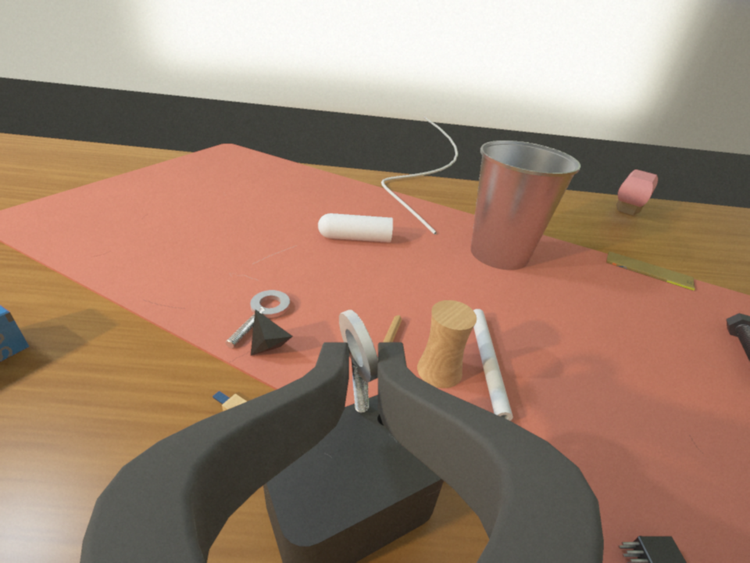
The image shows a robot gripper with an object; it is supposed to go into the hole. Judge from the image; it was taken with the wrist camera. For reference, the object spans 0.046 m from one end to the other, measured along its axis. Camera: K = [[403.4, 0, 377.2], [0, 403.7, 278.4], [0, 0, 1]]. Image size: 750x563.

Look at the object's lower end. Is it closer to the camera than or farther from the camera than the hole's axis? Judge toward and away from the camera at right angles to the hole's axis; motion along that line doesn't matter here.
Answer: Farther
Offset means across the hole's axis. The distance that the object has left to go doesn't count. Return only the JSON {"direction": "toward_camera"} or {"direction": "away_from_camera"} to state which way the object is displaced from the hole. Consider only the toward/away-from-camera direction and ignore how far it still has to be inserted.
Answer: {"direction": "away_from_camera"}
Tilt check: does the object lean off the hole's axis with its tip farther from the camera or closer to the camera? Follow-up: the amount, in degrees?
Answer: 10 degrees farther
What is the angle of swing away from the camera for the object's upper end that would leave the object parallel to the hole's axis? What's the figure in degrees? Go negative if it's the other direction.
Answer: 10
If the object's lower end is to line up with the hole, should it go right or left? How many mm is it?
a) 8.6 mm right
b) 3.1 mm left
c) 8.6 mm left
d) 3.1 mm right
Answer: a
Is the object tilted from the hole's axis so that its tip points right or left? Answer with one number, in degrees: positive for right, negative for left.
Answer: 4
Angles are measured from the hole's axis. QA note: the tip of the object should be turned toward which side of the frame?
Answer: Left
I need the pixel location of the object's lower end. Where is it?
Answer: [361, 406]
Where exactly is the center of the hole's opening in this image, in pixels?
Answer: [385, 419]
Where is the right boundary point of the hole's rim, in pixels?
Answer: [392, 420]
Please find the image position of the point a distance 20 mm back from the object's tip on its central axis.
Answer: [360, 375]
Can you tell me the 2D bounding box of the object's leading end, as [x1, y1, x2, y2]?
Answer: [355, 399, 368, 412]
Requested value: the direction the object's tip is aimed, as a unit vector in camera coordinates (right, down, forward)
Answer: [0.00, 0.71, 0.70]
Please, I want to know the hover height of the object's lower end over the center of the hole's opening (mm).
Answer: 1.9
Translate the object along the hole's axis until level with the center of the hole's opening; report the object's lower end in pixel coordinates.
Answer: [361, 409]
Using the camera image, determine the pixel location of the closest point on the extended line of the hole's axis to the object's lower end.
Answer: [385, 415]
